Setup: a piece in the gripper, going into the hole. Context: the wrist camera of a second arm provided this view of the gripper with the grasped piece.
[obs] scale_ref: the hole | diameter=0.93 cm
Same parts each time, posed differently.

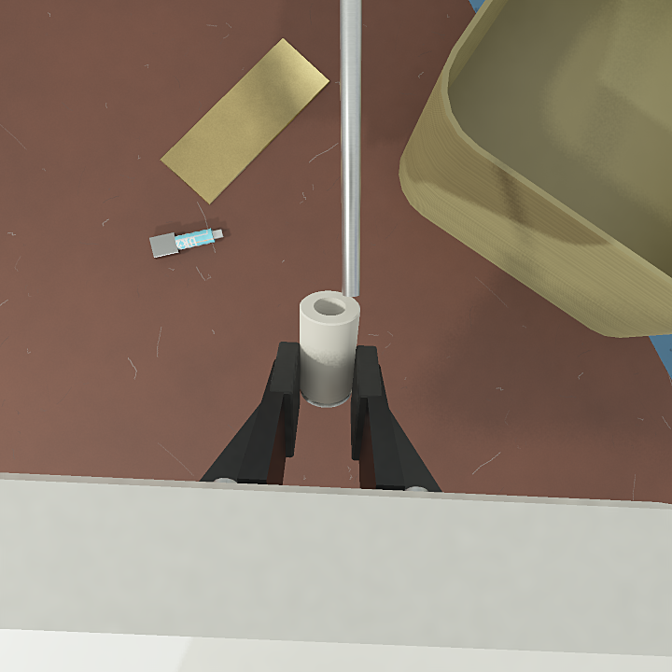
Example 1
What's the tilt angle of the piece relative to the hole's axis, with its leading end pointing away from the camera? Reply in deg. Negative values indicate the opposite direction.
-18

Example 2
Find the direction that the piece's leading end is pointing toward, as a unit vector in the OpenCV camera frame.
[0.02, 0.94, 0.35]

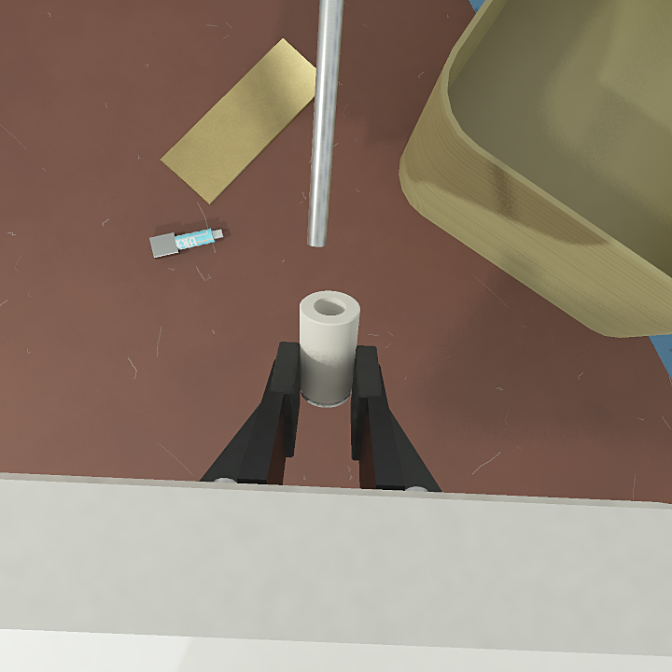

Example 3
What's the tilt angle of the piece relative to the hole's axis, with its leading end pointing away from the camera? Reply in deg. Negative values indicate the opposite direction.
-11

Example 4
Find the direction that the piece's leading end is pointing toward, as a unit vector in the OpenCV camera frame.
[-0.08, 0.89, 0.45]

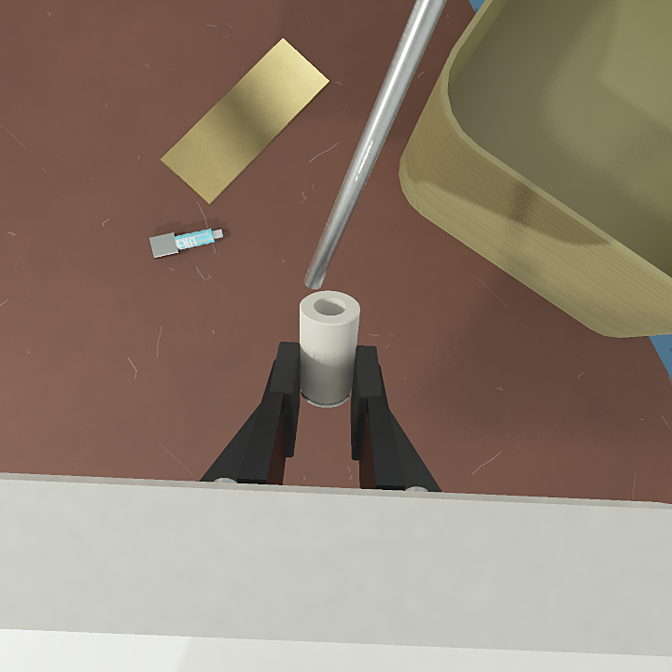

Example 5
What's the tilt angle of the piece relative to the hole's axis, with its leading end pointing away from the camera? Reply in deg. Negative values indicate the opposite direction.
5

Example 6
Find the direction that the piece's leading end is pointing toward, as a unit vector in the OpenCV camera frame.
[-0.35, 0.68, 0.64]

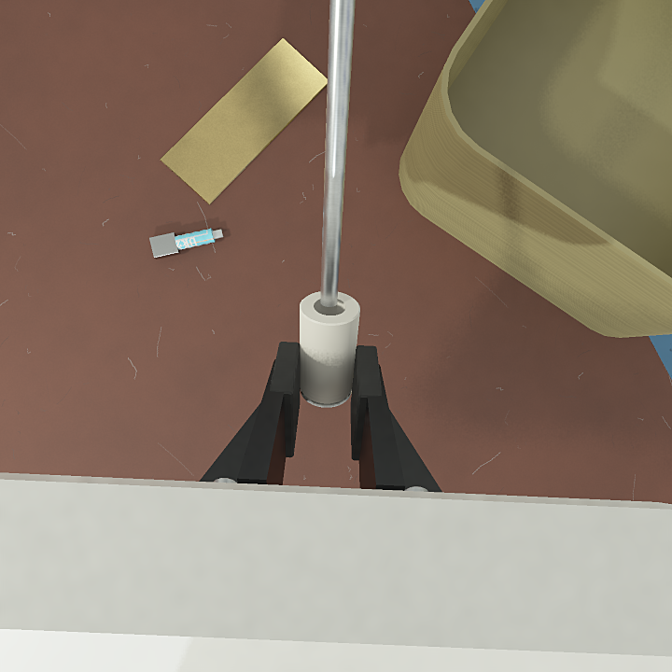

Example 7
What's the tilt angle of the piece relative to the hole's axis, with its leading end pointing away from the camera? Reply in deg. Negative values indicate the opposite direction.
-2

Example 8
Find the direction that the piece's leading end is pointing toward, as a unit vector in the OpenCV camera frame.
[-0.04, 0.81, 0.58]

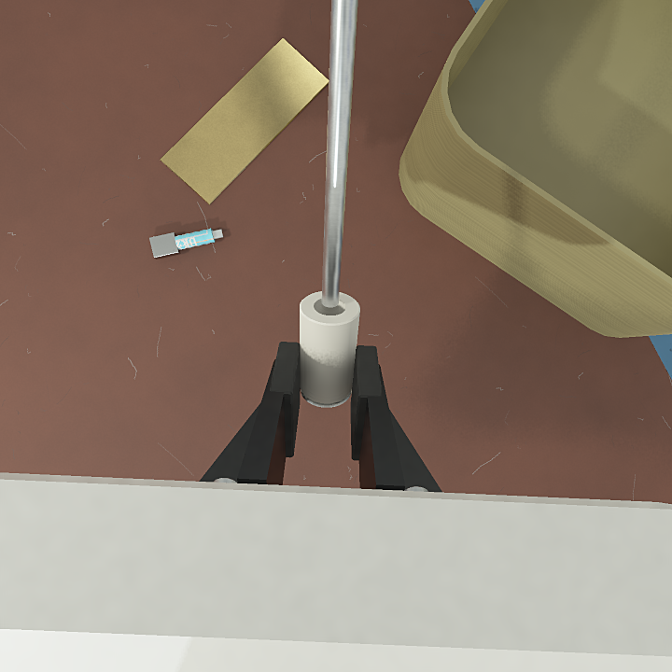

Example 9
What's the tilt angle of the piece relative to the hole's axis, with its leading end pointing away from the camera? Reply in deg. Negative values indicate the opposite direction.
0

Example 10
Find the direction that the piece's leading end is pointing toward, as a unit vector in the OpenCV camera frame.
[-0.04, 0.79, 0.62]
